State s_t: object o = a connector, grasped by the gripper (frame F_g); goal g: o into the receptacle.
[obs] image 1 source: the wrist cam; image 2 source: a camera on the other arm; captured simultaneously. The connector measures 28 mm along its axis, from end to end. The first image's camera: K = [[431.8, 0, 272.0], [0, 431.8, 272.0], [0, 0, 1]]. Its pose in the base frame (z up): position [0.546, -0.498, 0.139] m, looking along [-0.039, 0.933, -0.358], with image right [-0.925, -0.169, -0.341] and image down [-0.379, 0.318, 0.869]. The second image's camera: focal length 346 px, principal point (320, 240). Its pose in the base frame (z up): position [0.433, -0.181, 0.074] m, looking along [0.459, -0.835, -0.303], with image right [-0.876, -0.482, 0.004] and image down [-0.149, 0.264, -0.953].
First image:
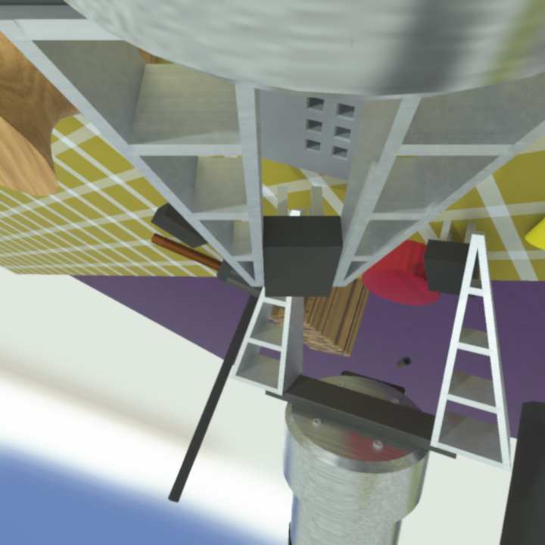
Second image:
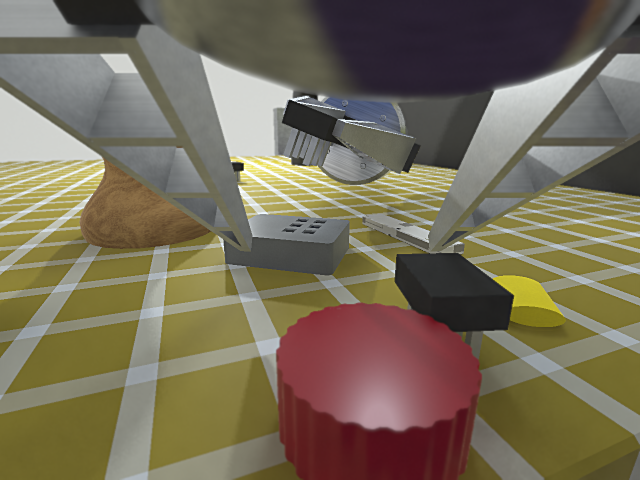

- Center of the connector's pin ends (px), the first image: (297, 209)
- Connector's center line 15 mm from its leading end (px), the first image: (298, 243)
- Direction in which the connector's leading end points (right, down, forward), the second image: [-0.36, 0.88, 0.30]
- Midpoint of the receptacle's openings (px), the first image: (328, 130)
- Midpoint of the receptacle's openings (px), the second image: (305, 225)
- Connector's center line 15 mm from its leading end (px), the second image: (313, 135)

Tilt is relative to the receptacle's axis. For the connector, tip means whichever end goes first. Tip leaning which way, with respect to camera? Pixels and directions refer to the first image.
Away from the camera.

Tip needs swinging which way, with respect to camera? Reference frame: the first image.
Toward the camera.
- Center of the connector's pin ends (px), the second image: (304, 161)
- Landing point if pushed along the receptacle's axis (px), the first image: (327, 132)
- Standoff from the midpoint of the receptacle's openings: 38.9 mm
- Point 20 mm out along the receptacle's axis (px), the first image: (313, 168)

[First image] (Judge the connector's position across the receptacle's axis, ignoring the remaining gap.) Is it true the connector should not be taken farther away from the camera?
Yes

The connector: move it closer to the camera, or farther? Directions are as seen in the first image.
Closer

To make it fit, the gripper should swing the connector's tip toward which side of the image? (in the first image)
Right
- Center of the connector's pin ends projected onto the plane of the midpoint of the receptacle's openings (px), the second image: (304, 226)

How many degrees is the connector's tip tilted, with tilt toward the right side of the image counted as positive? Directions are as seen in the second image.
-21°

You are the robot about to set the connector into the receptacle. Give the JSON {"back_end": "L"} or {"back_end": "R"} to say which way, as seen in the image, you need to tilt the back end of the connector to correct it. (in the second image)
{"back_end": "L"}
